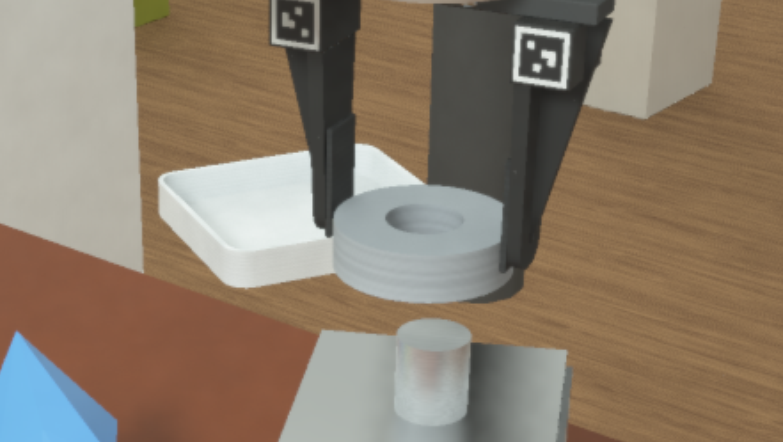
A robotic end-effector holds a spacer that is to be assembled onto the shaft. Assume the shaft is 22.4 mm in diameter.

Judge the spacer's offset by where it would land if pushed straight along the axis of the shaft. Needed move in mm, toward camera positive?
2.8 mm
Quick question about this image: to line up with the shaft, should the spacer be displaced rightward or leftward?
It should be displaced rightward.
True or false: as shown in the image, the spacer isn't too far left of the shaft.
False
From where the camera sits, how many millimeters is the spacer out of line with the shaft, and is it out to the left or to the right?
4.3 mm, to the left
